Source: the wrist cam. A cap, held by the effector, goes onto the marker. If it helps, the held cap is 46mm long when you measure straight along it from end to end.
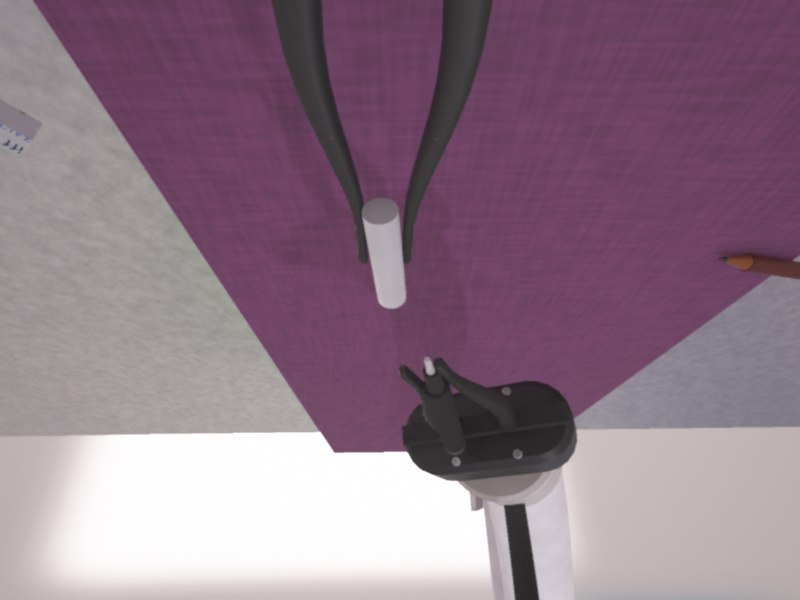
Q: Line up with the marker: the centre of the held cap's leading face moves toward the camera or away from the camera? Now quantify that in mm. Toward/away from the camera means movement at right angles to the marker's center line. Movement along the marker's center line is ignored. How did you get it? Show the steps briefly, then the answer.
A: Leading end at [392, 297], marker at [427, 359]
Gap along the axis ≈ 10.8 mm
Pushed straight on, it lands at [397, 313]
Its miss has a component of 53.0 px away from the camera
Scale that way ≈ 2.16 px/mm
Offset = 53.0 / 2.16 = 24.5 mm
Answer: Toward, 24.5 mm
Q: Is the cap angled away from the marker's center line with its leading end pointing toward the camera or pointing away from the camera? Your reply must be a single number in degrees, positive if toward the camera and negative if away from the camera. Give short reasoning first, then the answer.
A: If it were straight, the cap would be seen about 40° from end-on
It's seen about 34° from end-on
Its rear end leans 40 - 34 = 6° toward the camera, so its leading end points away from the camera
Answer: -6
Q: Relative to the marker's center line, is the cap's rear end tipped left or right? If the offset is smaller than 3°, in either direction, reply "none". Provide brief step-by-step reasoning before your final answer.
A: Leading end at [392, 297]
30 mm back along its center line: [384, 246]
If it were straight, that would be at [371, 242]
The difference has a component of 11.2 px right
At about 3.06 px/mm, that's 11.2 / 3.06 = 3.7 mm
Its rear end leans asin(3.7 / 30) = 7° that way, so its leading end points left
Answer: Right
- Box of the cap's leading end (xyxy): [377, 285, 406, 309]
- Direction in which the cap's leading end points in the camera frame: [0.06, 0.54, 0.84]
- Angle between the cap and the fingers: 5°
